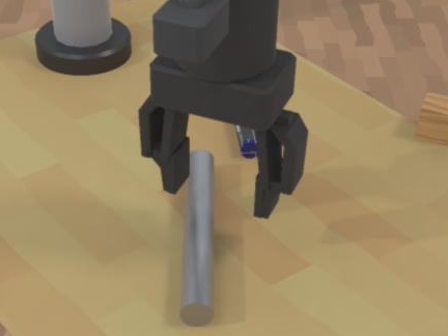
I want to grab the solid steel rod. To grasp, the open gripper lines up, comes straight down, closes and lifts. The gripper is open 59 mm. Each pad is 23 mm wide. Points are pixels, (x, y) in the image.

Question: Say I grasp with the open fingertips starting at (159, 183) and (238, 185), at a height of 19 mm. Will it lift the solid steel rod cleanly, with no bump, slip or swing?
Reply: No
